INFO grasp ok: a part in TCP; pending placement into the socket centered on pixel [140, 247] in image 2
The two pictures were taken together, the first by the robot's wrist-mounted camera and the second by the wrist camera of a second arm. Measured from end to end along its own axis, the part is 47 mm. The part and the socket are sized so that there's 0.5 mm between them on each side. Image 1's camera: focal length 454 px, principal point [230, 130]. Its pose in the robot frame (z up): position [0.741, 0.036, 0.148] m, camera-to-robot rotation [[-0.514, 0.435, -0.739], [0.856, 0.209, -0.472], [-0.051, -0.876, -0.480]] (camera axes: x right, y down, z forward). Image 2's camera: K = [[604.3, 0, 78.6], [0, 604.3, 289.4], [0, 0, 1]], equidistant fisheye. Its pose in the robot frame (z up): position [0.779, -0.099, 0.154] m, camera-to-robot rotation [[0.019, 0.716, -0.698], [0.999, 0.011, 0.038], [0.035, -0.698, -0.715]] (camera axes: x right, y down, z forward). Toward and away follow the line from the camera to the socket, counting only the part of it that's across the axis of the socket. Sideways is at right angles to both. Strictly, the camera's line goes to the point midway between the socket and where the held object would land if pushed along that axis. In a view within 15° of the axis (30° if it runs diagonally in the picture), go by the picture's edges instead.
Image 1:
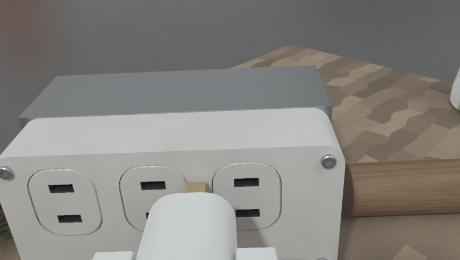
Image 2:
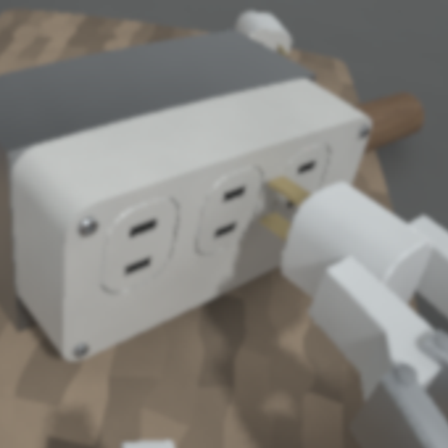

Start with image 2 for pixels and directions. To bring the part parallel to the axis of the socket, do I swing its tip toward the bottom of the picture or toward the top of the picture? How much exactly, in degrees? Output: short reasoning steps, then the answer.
Tip at [270, 198]
30 mm back along its center line: [350, 255]
If it were straight, that would be at [347, 261]
The difference has a component of 6.5 px toward the top of the picture
At about 3.74 px/mm, that's 6.5 / 3.74 = 1.7 mm
Its rear end leans asin(1.7 / 30) = 3° that way, so its tip points toward the bottom of the picture
Answer: up, 3°
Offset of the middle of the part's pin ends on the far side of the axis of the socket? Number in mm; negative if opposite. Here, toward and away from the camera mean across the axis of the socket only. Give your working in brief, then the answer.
Image 2: tip at [270, 198], socket at [140, 247]
Image 1: tip at [197, 200], socket at [65, 204]
Let g be the gap along the axis, d the offset away from image 2's camera, and s the offset downward in image 2
s ≈ -32.9 mm
In image 2 it looks 16.2 mm out along the axis: 0.82 g + 0.57 d + 0.08 s = 16.2
In image 1 it looks 36.7 mm across the axis (right is positive): 0.98 d - 0.2 s = 36.7
Solving: g = 1.6 mm, d = 30.7 mm
Answer: 30.7
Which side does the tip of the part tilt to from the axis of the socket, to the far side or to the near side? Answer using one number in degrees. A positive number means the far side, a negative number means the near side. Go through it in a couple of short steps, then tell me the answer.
If it were straight, the part would be seen about 61° from end-on
It's seen about 59° from end-on
Its rear end leans 61 - 59 = 2° to the near side, so its tip points to the far side
Answer: 2
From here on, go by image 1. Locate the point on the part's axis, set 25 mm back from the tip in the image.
[191, 250]
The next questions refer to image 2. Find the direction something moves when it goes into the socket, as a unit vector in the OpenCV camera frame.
[-0.52, -0.62, 0.58]
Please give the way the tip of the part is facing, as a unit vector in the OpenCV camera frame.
[-0.53, -0.57, 0.63]
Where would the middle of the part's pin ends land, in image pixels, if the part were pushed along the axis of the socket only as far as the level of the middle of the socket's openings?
[266, 195]
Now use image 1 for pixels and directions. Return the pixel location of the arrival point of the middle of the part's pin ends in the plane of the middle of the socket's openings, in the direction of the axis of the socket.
[198, 196]
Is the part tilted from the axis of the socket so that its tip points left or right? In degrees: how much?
right, 1°
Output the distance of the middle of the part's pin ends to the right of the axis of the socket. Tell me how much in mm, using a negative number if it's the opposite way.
40.8
